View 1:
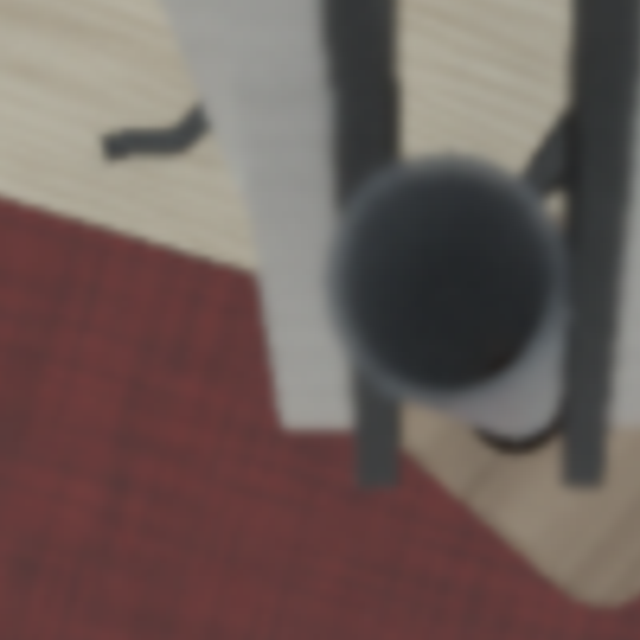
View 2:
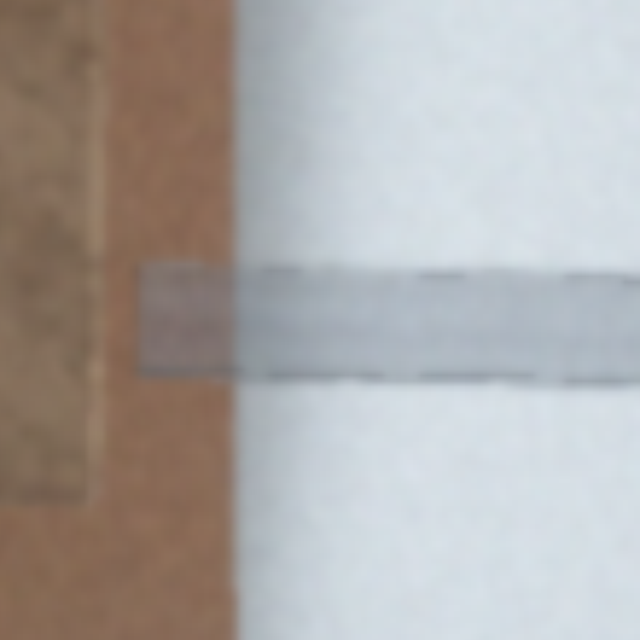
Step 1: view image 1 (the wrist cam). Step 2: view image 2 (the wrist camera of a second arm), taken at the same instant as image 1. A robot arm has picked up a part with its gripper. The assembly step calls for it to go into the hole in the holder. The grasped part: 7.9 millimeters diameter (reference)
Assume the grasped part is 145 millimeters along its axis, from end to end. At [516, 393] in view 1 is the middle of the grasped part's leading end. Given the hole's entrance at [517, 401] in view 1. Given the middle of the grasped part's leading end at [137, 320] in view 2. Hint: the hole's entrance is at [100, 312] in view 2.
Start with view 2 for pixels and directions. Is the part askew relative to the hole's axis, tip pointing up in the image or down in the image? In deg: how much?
up, 0.4°
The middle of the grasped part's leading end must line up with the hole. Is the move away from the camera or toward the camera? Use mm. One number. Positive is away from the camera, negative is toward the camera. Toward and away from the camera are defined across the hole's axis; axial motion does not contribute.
0.5
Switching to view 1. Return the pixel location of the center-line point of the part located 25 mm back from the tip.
[512, 386]
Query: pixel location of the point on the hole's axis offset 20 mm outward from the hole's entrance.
[515, 396]
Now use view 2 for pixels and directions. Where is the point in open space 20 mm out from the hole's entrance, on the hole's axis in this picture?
[396, 316]
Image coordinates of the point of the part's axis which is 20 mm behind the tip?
[434, 325]
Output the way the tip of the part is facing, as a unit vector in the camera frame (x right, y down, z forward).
[-1.00, -0.02, 0.05]
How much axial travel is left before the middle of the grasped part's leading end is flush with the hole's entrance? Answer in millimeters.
2.5 mm
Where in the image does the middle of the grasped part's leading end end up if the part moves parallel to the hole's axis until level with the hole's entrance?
[100, 319]
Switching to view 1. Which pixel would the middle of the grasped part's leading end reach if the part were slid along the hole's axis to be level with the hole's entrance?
[516, 394]
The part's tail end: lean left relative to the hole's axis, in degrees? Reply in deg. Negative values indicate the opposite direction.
0.6
